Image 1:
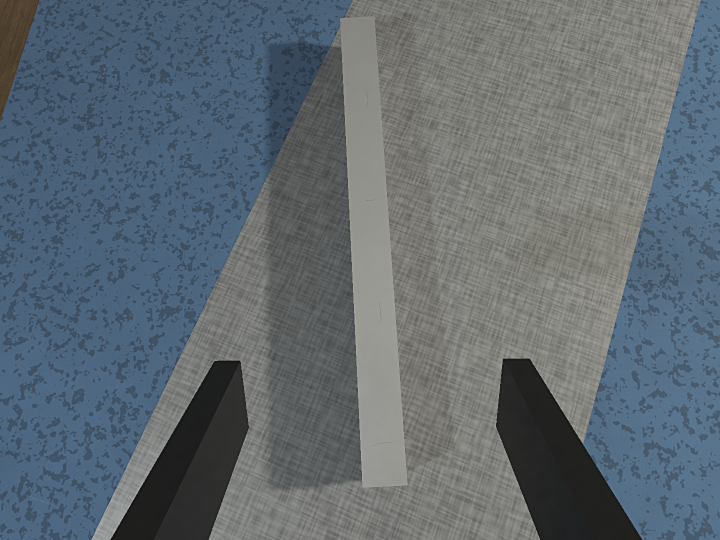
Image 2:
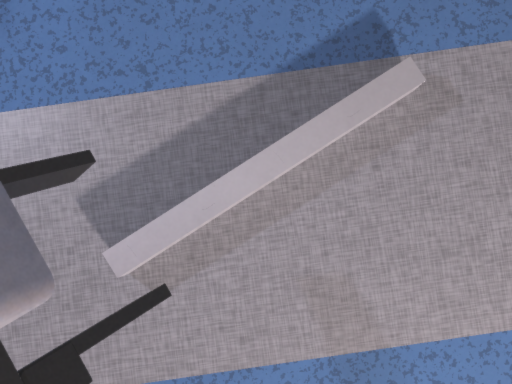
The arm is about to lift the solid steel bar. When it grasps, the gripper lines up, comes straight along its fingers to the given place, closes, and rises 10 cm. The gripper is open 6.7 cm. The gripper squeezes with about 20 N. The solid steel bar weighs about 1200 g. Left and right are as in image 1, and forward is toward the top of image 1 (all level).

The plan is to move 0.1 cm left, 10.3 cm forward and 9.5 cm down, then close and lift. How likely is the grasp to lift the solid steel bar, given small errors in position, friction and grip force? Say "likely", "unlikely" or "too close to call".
too close to call

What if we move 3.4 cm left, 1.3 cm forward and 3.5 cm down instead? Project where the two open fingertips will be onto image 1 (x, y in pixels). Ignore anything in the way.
(177, 352) and (368, 350)

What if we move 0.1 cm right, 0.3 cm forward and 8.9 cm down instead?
(299, 383) and (447, 382)

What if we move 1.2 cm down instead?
(256, 391) and (486, 389)

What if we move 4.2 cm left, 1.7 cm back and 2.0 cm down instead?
(123, 448) and (344, 448)
